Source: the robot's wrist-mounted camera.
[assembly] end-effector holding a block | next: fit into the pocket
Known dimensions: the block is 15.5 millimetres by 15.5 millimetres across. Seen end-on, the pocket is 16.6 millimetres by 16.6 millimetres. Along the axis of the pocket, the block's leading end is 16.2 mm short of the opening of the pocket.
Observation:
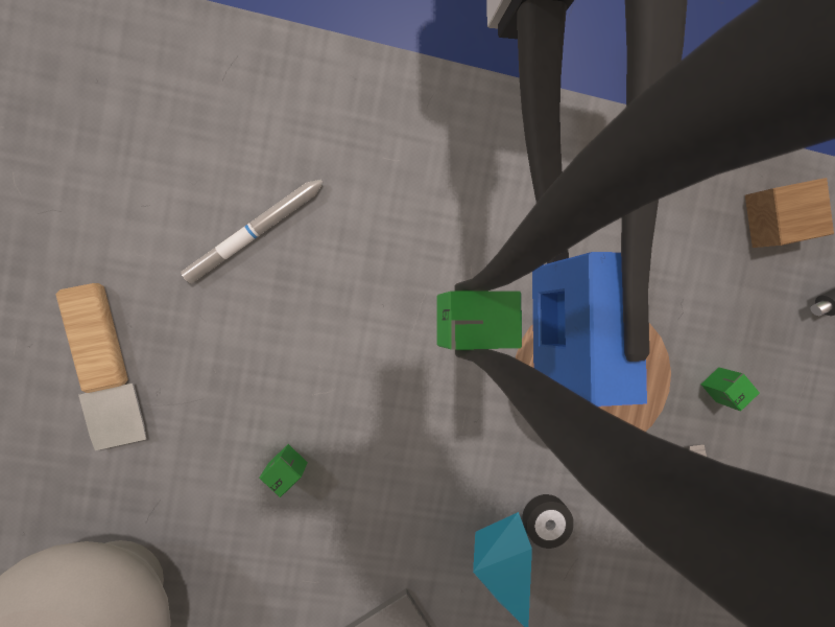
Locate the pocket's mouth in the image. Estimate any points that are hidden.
(550, 319)

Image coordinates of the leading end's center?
(511, 319)

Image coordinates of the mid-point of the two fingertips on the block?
(463, 320)

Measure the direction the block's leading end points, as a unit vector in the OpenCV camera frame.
[0.98, 0.00, 0.19]

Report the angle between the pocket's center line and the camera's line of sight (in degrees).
63.4

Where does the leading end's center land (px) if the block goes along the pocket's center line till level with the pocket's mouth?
(563, 319)

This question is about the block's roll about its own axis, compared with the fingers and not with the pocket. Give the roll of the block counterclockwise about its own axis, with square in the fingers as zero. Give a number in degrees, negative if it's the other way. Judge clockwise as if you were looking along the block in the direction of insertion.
0.0

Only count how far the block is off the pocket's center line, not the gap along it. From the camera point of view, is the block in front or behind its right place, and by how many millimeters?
In front, 8 mm

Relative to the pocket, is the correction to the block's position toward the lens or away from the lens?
Away from the lens

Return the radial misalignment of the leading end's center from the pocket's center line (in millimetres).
8
